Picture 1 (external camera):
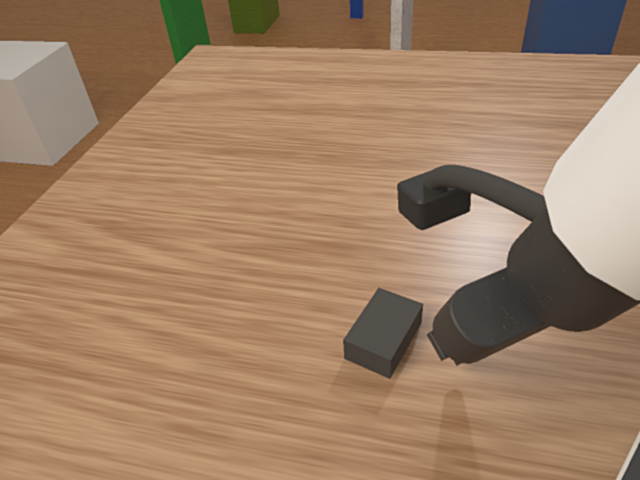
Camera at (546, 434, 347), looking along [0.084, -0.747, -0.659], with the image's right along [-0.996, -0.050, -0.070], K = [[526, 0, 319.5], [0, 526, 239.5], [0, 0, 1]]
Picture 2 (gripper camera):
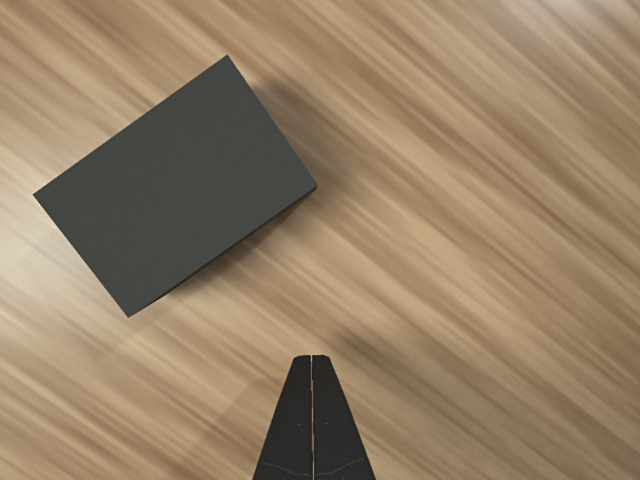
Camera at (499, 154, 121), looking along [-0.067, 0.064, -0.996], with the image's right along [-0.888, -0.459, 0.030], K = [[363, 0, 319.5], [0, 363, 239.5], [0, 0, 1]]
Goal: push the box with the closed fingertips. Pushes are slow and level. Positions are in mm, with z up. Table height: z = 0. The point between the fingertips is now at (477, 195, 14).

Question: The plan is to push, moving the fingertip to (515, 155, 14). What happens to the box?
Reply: It slides, and turns counterclockwise by about 20° (seen from above).
